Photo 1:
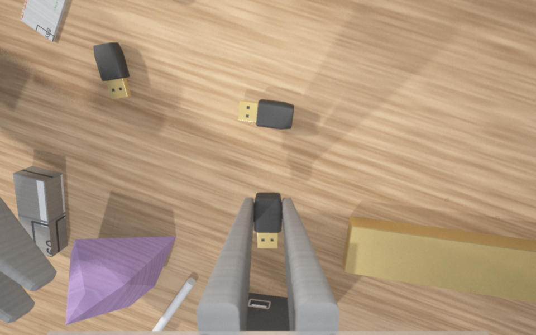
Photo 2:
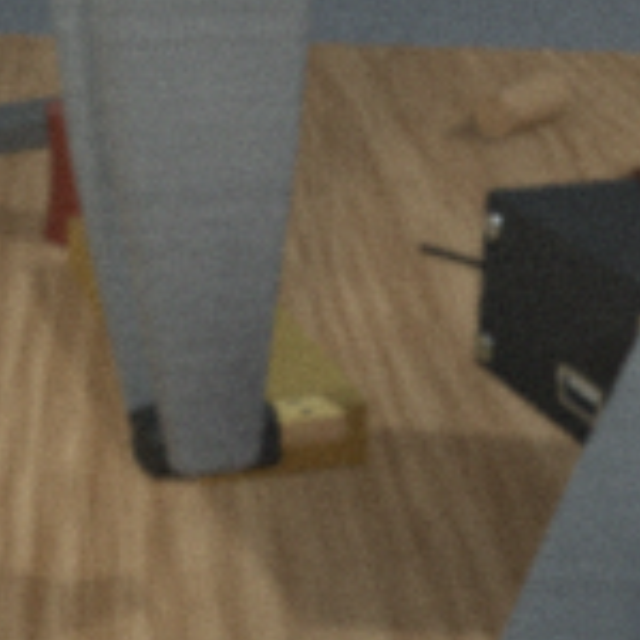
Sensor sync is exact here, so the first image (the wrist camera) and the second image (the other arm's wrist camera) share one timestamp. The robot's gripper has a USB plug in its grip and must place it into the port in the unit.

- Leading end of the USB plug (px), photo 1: (267, 246)
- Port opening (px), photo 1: (259, 303)
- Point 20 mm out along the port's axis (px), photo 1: (259, 278)
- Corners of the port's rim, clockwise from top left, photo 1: (250, 300), (269, 302), (268, 307), (249, 305)
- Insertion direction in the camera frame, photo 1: [0.00, 0.94, 0.33]
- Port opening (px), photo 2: (579, 395)
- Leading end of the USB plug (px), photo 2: (332, 416)
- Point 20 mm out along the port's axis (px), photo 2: (478, 412)
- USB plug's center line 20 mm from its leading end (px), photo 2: (219, 433)
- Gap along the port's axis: 44.7 mm
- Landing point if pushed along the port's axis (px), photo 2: (564, 380)
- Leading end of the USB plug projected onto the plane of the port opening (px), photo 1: (267, 305)
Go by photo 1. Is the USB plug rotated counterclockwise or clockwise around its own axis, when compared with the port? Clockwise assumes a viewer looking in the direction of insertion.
Counterclockwise
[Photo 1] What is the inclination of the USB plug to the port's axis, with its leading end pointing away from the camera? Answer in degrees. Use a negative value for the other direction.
-1
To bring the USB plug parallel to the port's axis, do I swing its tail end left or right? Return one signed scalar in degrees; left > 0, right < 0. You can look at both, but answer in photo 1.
1
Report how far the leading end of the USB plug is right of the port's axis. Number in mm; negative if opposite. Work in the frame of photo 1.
5.0
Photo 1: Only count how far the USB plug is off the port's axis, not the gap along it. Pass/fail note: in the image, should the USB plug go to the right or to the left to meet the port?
To the left
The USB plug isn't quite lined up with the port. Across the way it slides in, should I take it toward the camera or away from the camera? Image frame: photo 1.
away
